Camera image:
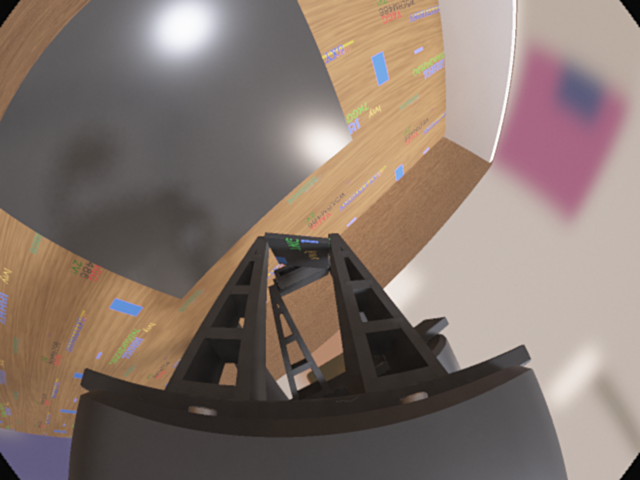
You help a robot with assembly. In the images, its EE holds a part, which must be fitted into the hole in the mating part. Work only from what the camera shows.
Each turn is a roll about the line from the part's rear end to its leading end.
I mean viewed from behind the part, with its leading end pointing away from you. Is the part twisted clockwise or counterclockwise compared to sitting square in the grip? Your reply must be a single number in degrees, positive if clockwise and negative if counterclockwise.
10.4
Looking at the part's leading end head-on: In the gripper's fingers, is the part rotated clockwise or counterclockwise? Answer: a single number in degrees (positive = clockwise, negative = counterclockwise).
-10.4
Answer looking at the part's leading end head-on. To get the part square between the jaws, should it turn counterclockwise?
no
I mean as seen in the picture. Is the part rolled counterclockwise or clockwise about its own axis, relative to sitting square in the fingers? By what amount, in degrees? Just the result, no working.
clockwise, 10.4 degrees
